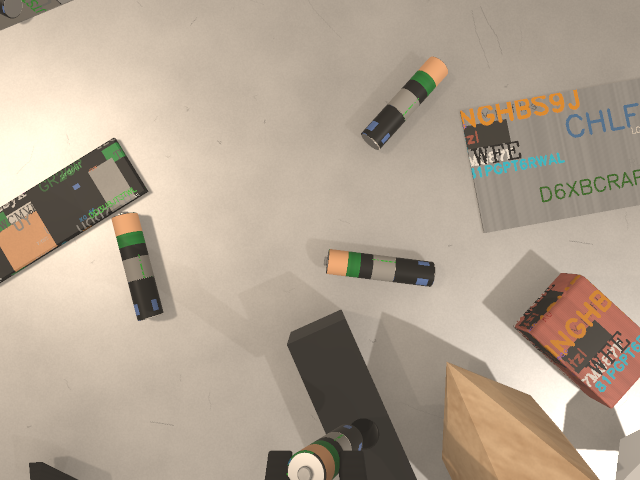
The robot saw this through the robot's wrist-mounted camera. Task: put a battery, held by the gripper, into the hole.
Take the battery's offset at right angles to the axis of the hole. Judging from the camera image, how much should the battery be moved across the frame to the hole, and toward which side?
5.7 mm toward the right
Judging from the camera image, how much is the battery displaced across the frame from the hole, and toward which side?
5.7 mm toward the left
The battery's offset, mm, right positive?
-5.7 mm
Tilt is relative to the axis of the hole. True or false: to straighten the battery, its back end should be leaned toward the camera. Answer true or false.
false
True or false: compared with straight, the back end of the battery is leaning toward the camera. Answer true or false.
true
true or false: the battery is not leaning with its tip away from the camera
false
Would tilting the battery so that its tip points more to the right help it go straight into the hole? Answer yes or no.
no
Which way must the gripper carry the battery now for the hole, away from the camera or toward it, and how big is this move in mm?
Away from the camera, 4.1 mm.
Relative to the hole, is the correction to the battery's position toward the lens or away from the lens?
Away from the lens
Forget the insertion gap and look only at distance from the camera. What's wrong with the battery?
Too close to the camera.
